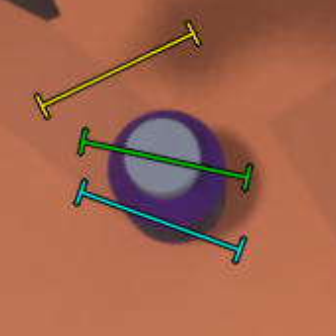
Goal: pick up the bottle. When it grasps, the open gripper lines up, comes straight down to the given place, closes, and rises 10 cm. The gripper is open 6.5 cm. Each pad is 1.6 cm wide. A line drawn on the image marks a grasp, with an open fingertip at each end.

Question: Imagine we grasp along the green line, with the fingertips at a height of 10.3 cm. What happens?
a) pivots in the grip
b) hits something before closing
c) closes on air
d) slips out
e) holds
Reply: e
